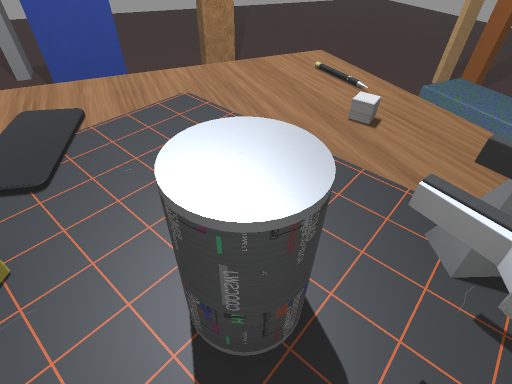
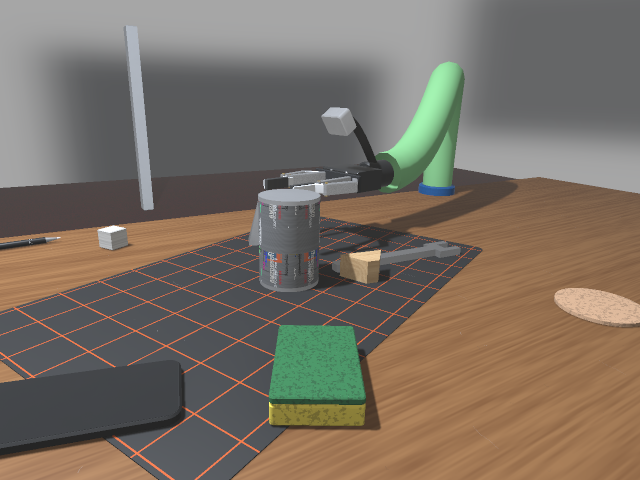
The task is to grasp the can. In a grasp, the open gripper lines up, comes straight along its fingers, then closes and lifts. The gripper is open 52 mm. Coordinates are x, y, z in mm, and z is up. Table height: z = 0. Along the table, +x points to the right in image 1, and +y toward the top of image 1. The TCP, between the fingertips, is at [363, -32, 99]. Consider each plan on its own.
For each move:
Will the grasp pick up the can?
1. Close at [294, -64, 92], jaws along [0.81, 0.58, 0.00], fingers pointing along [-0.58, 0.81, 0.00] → No
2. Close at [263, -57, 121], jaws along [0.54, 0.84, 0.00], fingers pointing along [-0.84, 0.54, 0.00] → No
